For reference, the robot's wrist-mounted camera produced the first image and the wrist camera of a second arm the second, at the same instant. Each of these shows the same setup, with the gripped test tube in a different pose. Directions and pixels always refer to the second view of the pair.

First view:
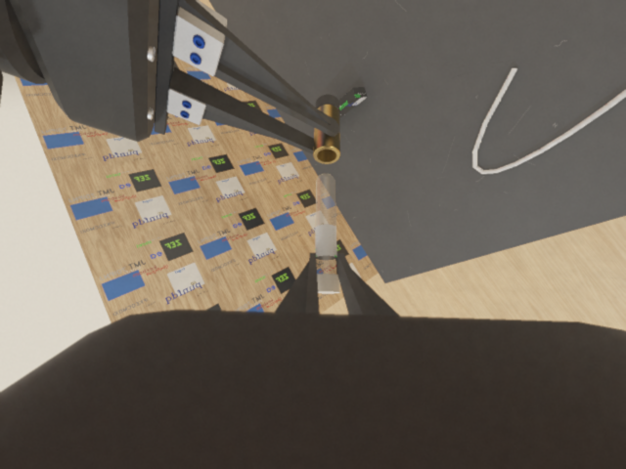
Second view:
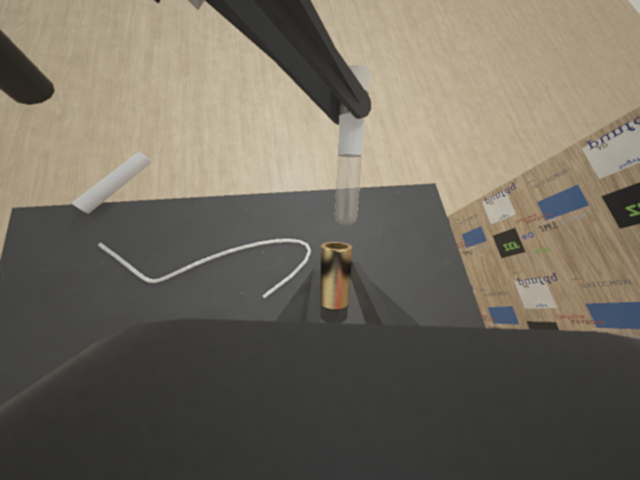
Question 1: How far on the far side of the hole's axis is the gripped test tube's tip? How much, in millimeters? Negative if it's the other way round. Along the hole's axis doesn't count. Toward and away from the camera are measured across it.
3.1

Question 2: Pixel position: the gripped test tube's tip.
(345, 225)

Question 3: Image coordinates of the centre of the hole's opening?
(336, 245)

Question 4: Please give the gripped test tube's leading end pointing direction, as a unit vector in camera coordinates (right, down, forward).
[-0.04, 0.97, 0.23]

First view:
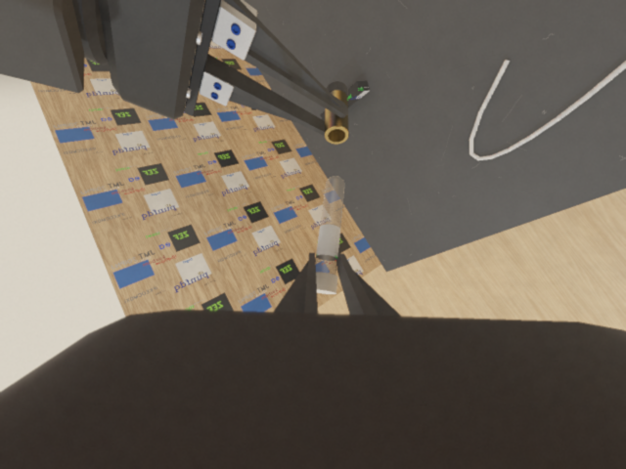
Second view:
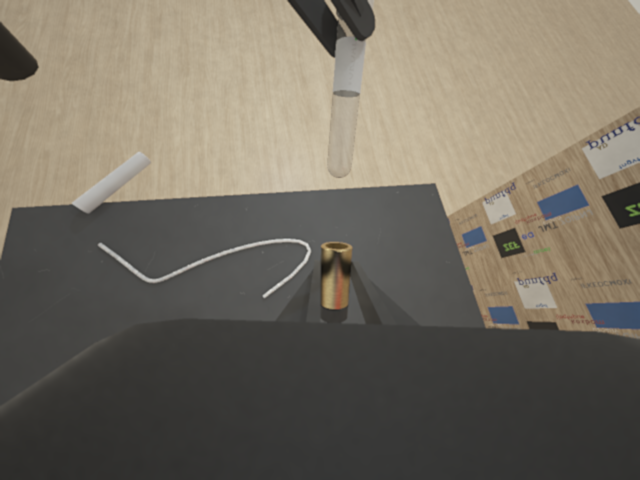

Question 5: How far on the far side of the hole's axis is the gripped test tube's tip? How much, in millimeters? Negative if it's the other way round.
-2.1

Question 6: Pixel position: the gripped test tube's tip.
(338, 177)

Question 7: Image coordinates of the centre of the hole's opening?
(336, 245)

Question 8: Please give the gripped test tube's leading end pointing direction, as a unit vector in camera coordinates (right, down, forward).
[-0.07, 0.93, 0.35]

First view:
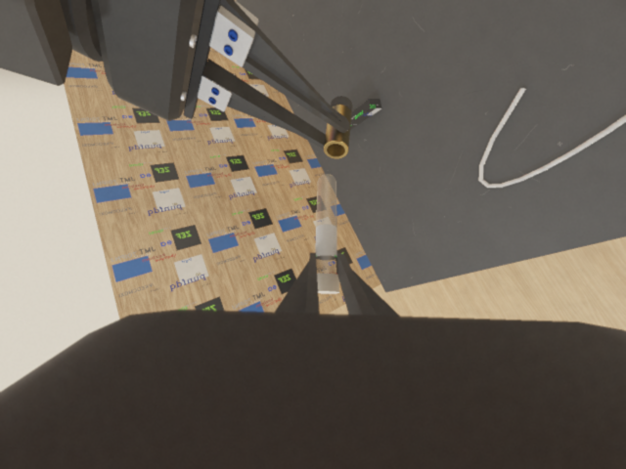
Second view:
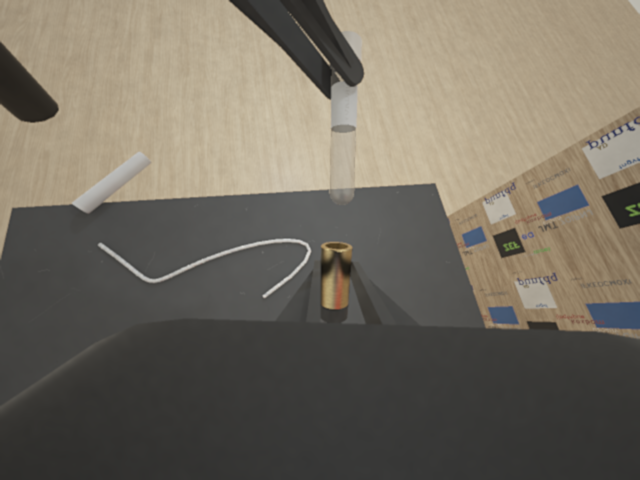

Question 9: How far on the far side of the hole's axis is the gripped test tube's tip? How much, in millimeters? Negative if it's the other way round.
-4.2

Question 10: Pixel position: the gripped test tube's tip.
(341, 204)

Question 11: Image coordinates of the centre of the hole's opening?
(336, 245)

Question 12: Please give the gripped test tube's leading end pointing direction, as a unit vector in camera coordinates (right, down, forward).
[-0.01, 0.99, 0.15]
